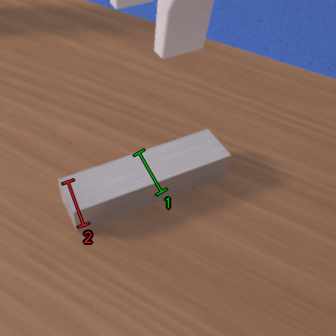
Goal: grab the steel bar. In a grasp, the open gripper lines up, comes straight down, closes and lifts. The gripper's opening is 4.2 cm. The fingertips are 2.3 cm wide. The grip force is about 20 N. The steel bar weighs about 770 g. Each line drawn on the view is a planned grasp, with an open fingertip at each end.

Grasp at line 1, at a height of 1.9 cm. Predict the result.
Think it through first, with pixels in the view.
Open fingertips: (139, 152) and (161, 192)
Way in: clear.
The fingers overlap it by 0.5 cm from their tips.
Width at the pads: 3.3 cm
Once gripped, the pads press on it head-on.
Weight: about 770 g
Center of mass: (146, 177), 0.2 cm horizontally from the middle of where it's gripped
The pads can hold that.
Answer: It's held firmly, and lifts cleanly.
